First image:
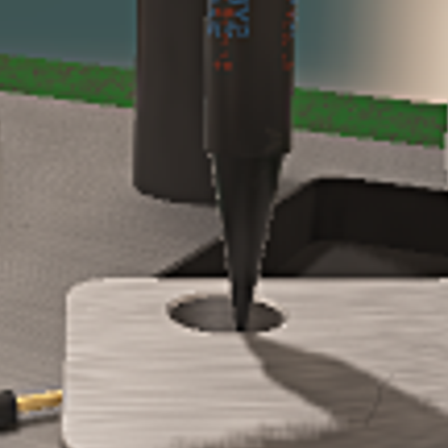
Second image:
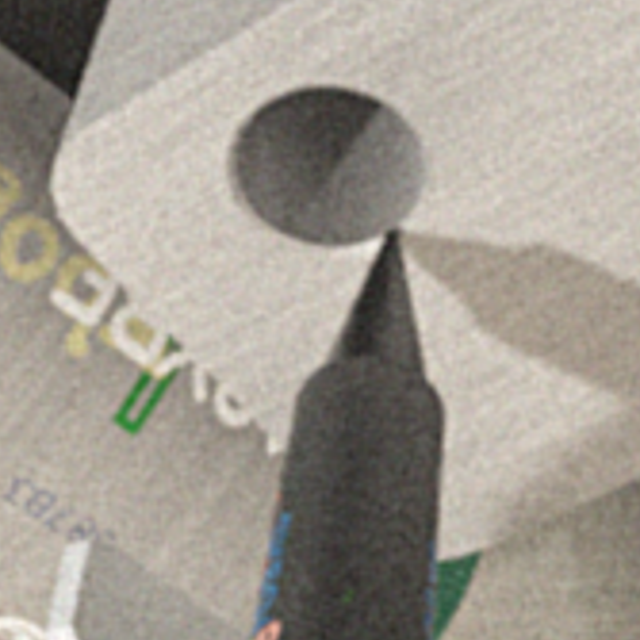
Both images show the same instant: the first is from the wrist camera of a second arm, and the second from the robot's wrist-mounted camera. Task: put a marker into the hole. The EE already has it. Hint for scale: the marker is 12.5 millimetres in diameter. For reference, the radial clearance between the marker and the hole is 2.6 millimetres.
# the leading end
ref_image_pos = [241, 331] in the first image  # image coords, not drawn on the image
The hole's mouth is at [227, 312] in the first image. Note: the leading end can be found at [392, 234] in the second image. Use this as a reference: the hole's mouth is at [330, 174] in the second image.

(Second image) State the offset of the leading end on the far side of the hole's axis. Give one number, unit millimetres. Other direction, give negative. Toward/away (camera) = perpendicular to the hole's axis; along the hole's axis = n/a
6
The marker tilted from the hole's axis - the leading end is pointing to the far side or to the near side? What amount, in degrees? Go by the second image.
2° to the far side
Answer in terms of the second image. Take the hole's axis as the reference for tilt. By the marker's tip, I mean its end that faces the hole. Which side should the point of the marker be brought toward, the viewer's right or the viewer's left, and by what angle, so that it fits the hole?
The viewer's left, 3°
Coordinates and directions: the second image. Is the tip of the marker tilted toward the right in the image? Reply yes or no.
yes
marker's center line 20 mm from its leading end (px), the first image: [245, 197]
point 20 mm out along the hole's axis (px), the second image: [316, 308]
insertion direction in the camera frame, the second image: [-0.03, -0.64, 0.77]
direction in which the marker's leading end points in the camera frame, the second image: [0.01, -0.61, 0.79]
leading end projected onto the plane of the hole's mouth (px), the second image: [392, 233]
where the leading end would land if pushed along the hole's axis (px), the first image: [241, 332]
